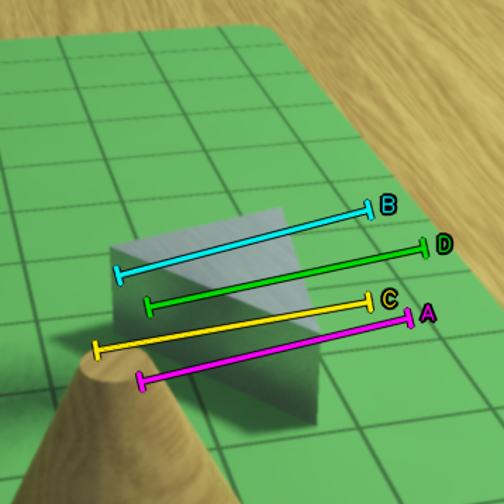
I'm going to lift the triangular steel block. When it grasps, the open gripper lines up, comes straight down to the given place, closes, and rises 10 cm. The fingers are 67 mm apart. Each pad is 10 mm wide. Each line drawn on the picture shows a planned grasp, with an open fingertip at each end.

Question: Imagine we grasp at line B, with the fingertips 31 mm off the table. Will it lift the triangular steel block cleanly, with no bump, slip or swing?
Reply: No.
